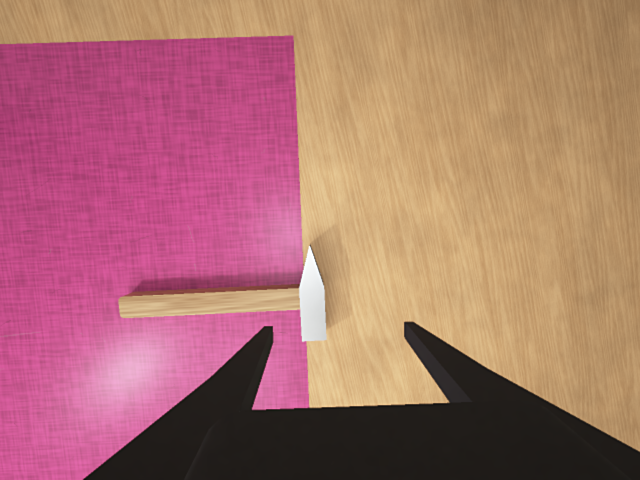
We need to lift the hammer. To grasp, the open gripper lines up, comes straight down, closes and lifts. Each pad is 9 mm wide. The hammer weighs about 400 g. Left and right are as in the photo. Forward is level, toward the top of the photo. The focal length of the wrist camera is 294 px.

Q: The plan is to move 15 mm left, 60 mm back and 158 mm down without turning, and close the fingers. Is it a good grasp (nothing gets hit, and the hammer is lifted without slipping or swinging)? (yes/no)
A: yes
